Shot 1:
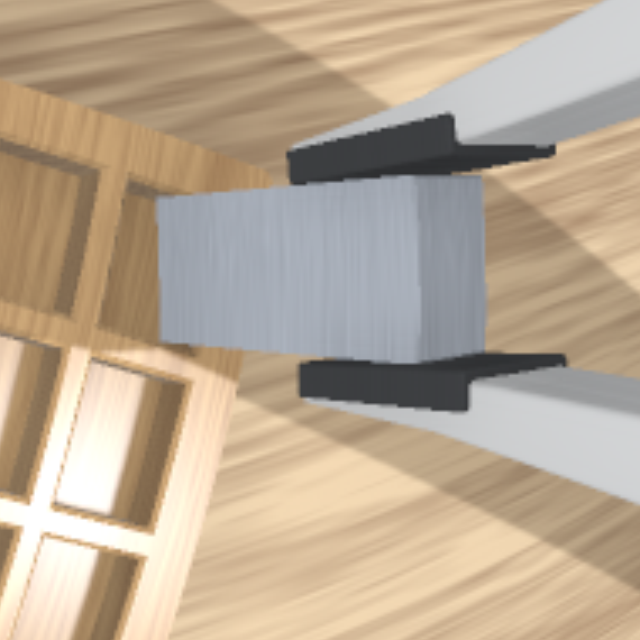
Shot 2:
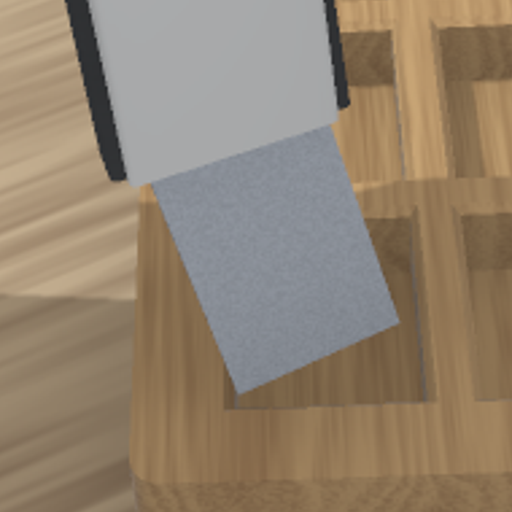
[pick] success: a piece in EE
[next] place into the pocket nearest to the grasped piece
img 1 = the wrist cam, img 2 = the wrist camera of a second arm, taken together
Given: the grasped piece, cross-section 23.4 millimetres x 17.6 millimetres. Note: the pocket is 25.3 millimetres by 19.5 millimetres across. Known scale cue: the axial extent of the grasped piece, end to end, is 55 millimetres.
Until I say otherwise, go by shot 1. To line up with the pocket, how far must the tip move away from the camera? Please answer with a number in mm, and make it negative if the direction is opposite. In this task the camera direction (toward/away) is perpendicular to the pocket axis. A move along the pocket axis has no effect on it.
-4
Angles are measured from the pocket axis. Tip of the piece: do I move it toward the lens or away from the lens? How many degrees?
Away from the lens, 11.4°
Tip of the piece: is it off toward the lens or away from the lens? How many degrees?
Toward the lens, 11.4°
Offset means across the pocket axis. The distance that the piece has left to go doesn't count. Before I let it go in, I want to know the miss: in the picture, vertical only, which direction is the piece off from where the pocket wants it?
Down
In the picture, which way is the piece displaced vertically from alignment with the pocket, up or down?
Down
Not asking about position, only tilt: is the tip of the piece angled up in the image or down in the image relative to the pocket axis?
up
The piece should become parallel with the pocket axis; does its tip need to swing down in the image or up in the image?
down
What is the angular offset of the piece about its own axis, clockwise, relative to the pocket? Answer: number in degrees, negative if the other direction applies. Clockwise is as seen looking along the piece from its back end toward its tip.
-17.5
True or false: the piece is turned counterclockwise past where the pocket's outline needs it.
True
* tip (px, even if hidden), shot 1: [195, 267]
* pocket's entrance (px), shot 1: [164, 265]
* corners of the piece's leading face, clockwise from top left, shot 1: [156, 200], [226, 199], [230, 332], [160, 338]
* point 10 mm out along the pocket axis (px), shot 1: [192, 262]
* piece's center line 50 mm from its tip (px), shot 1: [423, 267]
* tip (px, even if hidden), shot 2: [283, 283]
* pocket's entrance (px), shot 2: [325, 302]
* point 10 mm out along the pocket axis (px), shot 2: [321, 234]
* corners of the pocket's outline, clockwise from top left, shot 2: [232, 218], [409, 210], [427, 395], [233, 402]
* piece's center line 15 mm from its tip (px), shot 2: [244, 182]
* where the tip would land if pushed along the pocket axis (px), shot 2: [285, 308]
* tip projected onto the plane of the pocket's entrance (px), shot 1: [185, 269]
